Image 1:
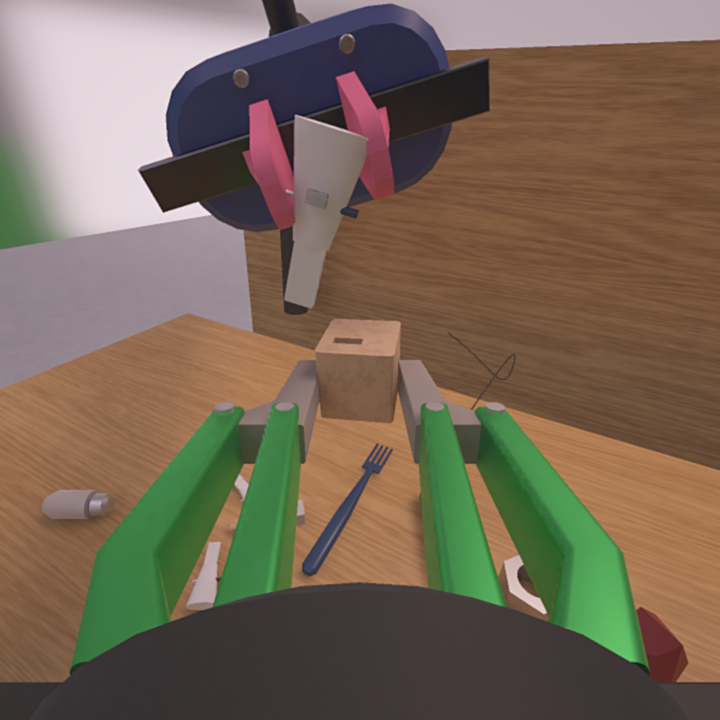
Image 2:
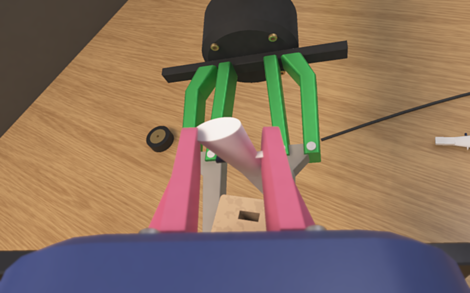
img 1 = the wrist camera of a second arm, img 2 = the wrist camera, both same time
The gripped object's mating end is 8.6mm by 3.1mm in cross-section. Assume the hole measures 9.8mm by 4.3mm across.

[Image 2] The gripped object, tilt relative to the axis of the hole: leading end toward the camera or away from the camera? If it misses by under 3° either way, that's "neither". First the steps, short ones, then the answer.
Leading end at [274, 192]
30 mm back along its center line: [239, 155]
If it were straight, that would be at [262, 156]
The difference has a component of 12.5 px away from the camera
At about 2.39 px/mm, that's 12.5 / 2.39 = 5.2 mm
Its tail end leans asin(5.2 / 30) = 10° that way, so its leading end points toward the camera
Answer: Toward

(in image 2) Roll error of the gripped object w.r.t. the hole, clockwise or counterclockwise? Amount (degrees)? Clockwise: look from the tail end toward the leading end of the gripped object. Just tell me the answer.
2° counterclockwise

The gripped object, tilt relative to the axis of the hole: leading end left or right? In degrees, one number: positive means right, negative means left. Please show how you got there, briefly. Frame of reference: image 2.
Leading end at [274, 192]
30 mm back along its center line: [239, 155]
If it were straight, that would be at [262, 156]
The difference has a component of 20.1 px left
At about 2.83 px/mm, that's 20.1 / 2.83 = 7.1 mm
Its tail end leans asin(7.1 / 30) = 14° that way, so its leading end points right
Answer: 14

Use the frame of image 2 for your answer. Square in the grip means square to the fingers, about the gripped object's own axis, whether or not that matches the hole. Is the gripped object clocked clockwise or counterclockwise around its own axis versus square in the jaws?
Clockwise

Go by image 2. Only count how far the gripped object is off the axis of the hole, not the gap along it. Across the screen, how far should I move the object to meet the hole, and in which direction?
14.4 mm to the left

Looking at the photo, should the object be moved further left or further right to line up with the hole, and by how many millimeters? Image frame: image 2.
Further left, 14.4 mm
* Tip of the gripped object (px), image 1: [299, 302]
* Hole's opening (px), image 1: [347, 340]
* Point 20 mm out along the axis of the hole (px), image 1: [345, 281]
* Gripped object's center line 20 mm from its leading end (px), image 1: [312, 237]
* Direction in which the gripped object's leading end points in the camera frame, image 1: [-0.26, 0.82, 0.52]
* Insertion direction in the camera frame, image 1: [0.03, 0.88, 0.48]
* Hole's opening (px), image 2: [248, 216]
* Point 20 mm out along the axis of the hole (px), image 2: [239, 198]
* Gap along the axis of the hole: 15.3 mm
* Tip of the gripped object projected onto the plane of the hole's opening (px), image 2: [278, 206]
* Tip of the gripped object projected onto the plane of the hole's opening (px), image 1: [304, 348]
